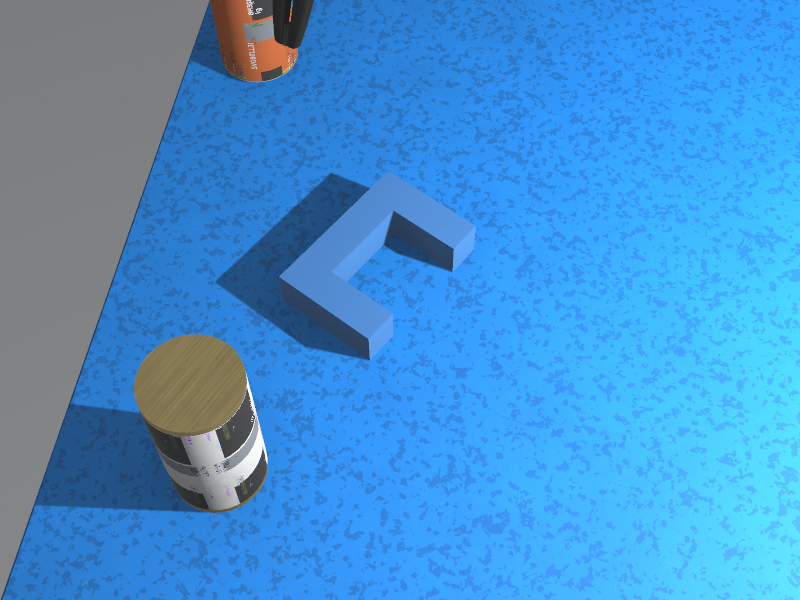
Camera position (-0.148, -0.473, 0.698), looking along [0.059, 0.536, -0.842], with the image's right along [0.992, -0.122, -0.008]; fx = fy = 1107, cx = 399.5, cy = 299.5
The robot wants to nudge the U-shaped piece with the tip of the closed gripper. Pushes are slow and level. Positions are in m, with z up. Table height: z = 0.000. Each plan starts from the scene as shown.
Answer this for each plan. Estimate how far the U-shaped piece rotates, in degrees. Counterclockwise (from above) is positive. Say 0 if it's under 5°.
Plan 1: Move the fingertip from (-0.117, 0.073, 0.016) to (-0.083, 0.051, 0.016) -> -18
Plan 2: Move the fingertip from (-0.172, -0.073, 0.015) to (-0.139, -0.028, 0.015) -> 0
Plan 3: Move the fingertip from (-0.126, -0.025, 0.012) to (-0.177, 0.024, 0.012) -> -35
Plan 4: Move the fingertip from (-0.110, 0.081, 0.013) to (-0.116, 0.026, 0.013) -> -17
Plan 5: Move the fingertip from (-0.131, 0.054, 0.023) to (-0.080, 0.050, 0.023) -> -19
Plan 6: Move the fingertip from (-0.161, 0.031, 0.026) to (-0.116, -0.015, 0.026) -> 21
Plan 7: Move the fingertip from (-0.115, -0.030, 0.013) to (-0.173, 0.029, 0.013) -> -32
